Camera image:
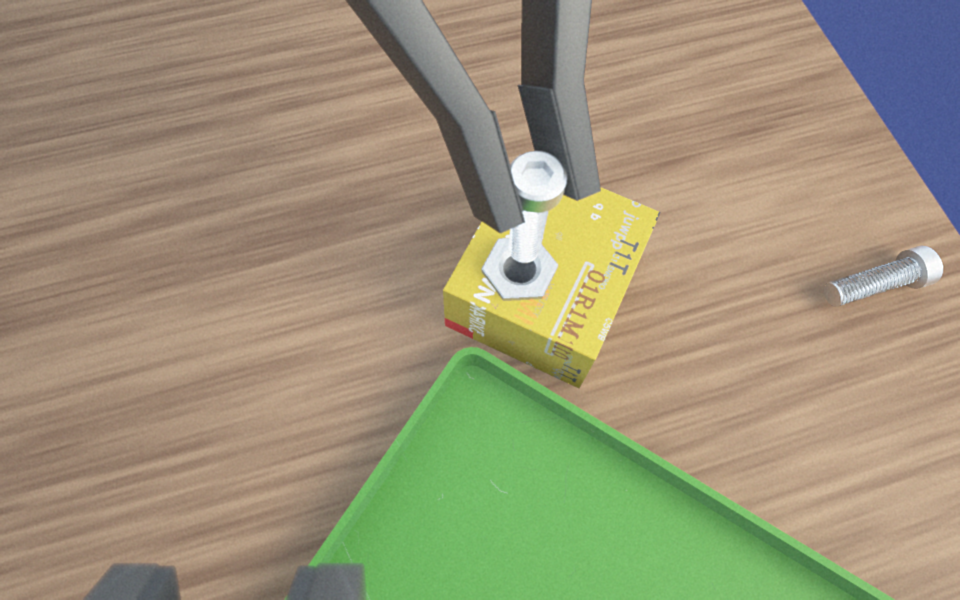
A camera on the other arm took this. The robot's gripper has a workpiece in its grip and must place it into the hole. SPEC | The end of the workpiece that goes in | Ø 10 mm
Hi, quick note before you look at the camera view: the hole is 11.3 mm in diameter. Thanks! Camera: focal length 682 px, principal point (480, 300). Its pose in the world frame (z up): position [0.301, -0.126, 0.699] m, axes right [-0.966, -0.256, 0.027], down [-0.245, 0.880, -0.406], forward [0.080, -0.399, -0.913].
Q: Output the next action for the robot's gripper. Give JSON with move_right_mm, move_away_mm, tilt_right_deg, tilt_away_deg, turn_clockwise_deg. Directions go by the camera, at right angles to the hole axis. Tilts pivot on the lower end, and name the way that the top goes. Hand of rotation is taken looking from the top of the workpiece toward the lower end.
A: {"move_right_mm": -0.2, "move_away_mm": -0.5, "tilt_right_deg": 0, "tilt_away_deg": 0, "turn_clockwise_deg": 0}

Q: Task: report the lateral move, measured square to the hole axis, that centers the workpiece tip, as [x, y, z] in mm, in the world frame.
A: [0.2, 0.5, 0.0]

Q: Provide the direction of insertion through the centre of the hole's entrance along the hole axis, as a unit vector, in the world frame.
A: [0.00, 0.00, -1.00]

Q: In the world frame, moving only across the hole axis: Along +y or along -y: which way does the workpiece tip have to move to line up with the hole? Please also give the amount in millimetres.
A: 0.5 mm +y

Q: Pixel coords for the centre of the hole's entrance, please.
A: (520, 266)

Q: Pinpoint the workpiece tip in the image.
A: (523, 249)

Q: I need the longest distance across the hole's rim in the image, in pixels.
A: 34

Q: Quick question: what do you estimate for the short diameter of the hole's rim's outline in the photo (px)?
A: 30

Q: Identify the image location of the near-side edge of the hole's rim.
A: (517, 281)

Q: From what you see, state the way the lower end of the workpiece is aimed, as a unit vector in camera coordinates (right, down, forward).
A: [-0.03, 0.41, 0.91]

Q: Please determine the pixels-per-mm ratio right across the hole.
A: 3.0

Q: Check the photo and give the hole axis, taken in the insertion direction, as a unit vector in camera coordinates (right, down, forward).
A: [-0.03, 0.41, 0.91]

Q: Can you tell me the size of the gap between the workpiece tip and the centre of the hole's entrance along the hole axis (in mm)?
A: 10.9

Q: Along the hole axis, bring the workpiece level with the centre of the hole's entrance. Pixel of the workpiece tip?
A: (521, 265)
